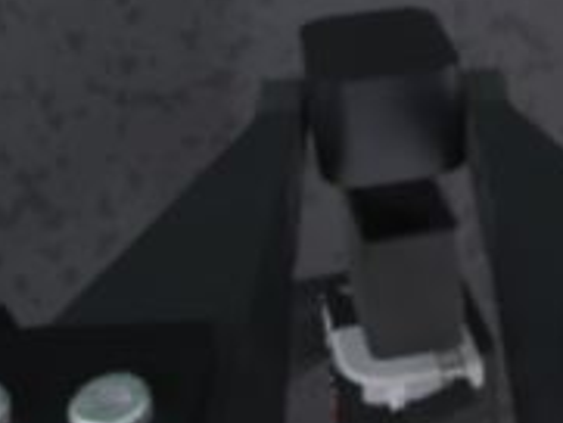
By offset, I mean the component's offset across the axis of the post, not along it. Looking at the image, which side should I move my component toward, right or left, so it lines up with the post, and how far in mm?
Right, 1.2 mm
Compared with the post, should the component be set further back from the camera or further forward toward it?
Further back
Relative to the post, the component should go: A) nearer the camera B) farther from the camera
B
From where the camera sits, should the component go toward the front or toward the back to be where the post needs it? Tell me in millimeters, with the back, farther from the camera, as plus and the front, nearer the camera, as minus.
+3.8 mm
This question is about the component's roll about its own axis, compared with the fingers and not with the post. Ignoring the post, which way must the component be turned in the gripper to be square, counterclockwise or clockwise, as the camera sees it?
It must be turned clockwise in the gripper.
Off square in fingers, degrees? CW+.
-7°
